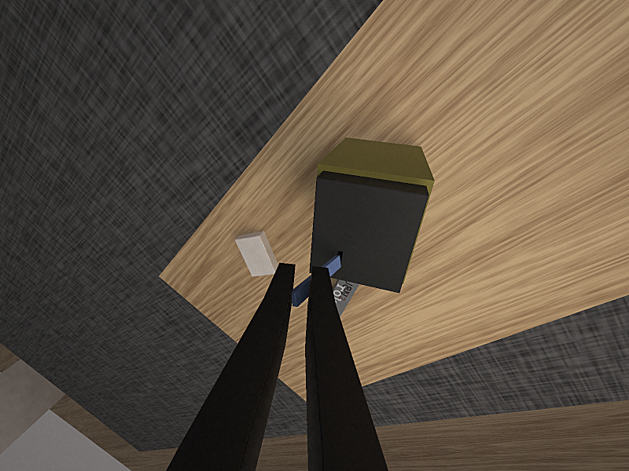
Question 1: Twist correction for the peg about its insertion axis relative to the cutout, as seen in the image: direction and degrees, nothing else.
clockwise 17°
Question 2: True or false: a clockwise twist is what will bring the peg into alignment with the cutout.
True
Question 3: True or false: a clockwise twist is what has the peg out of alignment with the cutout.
False
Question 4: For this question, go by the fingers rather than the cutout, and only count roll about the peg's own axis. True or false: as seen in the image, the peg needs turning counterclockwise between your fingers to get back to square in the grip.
False
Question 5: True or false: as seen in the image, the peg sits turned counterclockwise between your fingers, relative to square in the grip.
True
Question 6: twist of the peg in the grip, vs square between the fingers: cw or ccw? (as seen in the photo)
ccw
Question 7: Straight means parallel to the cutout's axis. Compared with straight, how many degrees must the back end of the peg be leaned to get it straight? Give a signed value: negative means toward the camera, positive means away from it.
+6°
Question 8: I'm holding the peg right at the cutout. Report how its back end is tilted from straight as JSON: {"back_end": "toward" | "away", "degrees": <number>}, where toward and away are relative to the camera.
{"back_end": "toward", "degrees": 6}
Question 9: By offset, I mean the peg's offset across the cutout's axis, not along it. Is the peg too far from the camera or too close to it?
Too far from the camera, by 1.2 mm.
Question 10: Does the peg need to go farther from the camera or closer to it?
Closer to the camera, by 1.2 mm.
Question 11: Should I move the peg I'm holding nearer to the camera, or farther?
I should move it nearer.
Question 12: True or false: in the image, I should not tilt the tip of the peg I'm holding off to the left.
False
